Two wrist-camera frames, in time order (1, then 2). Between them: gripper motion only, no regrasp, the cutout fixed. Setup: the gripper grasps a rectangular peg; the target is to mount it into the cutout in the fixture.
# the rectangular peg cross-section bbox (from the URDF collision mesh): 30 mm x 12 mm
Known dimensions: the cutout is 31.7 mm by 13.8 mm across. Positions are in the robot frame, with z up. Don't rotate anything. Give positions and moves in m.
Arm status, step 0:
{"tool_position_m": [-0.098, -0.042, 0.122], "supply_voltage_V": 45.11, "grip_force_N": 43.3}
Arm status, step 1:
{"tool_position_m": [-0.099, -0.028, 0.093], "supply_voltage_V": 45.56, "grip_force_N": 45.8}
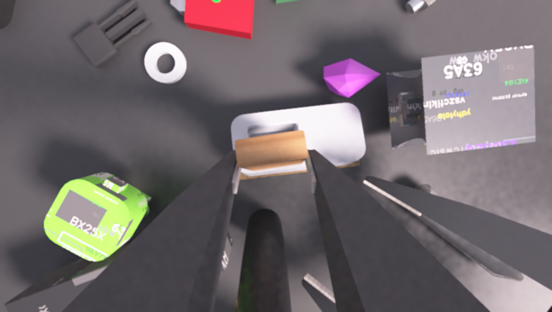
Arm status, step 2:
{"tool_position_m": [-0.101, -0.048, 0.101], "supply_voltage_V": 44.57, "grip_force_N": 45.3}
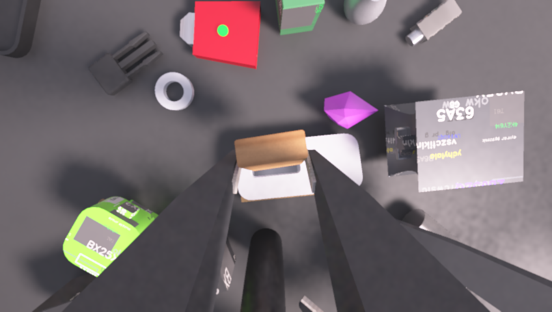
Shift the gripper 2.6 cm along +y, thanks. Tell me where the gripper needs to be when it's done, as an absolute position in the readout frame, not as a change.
[-0.101, -0.022, 0.101]
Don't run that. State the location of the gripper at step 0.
[-0.098, -0.042, 0.122]
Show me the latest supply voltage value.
44.57 V
